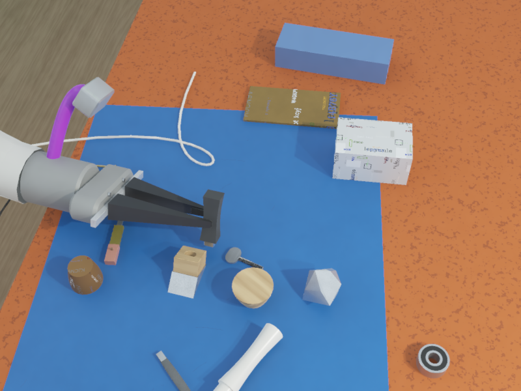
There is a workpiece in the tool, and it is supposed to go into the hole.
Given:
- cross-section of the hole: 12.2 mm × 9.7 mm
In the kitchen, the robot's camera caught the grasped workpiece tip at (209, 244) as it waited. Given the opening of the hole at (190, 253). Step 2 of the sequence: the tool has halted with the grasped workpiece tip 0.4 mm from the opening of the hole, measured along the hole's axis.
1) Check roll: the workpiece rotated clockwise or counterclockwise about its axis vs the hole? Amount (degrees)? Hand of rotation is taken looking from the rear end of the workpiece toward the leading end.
Hard to tell from this view: probably between 32° clockwise and 8° counterclockwise. A closer look or another angle would help.

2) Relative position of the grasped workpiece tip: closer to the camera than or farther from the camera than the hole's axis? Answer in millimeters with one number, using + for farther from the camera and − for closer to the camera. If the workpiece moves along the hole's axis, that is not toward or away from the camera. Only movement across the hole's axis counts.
20.4

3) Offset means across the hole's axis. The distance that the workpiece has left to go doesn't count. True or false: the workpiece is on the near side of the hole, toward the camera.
False

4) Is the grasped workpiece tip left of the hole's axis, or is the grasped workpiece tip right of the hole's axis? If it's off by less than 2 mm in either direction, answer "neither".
Right

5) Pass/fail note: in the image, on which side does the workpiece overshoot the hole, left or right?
Right
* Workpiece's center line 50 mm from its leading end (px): (212, 204)
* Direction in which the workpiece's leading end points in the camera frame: [-0.11, 0.86, 0.50]
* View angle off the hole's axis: 59°
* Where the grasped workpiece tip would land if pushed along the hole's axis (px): (209, 245)
